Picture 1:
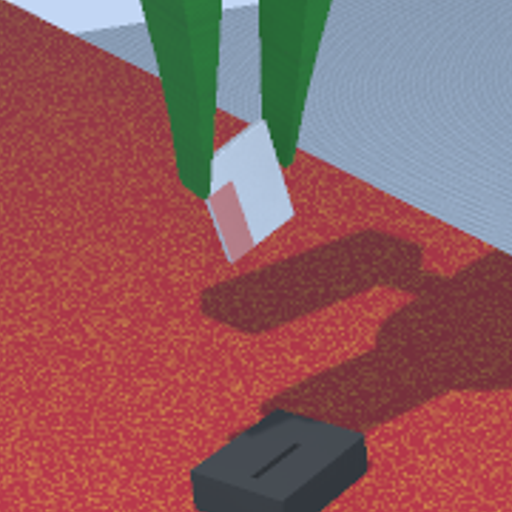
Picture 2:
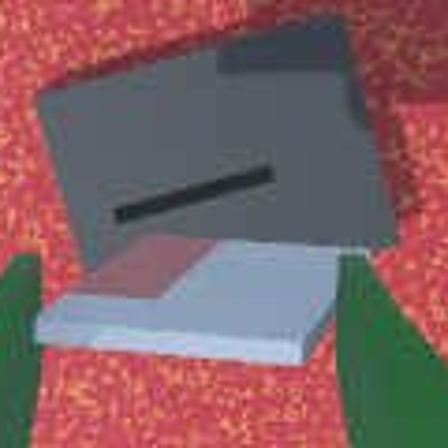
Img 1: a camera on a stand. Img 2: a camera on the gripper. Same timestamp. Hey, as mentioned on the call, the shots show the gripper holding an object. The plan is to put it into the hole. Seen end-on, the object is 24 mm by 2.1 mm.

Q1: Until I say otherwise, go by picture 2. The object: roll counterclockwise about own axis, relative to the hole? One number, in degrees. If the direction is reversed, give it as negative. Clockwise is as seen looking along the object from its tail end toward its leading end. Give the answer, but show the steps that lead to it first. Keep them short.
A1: Across its leading end, its midline runs from (144, 244) to (371, 259)
Matched to the hole, that would run from (149, 274) to (368, 227)
So it's rolled about 16° clockwise
=> -16
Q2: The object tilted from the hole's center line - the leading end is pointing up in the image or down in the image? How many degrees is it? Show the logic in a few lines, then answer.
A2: Leading end at (256, 251)
30 mm back along its center line: (169, 336)
If it were straight, that would be at (294, 294)
The difference has a component of 44.7 px down in the image
At about 11.67 px/mm, that's 44.7 / 11.67 = 3.8 mm
Its tail end leans asin(3.8 / 30) = 7° that way, so its leading end points up in the image
=> Up, 7°
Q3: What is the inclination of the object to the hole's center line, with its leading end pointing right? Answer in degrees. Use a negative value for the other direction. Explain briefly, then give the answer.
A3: Leading end at (256, 251)
30 mm back along its center line: (169, 336)
If it were straight, that would be at (294, 294)
The difference has a component of 122.1 px left
At about 11.77 px/mm, that's 122.1 / 11.77 = 10.4 mm
Its tail end leans asin(10.4 / 30) = 20° that way, so its leading end points right
=> 20
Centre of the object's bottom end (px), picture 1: (261, 238)
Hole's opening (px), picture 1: (276, 460)
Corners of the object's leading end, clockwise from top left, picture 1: (228, 261), (289, 212), (294, 215), (232, 264)
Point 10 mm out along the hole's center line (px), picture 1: (274, 432)
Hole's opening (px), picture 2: (194, 194)
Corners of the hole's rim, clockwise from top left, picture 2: (112, 209), (271, 164), (275, 180), (116, 225)
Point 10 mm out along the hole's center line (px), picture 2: (199, 200)
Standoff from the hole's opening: 72.4 mm
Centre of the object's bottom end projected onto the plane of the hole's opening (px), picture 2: (203, 192)
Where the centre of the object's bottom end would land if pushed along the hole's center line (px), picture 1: (279, 458)
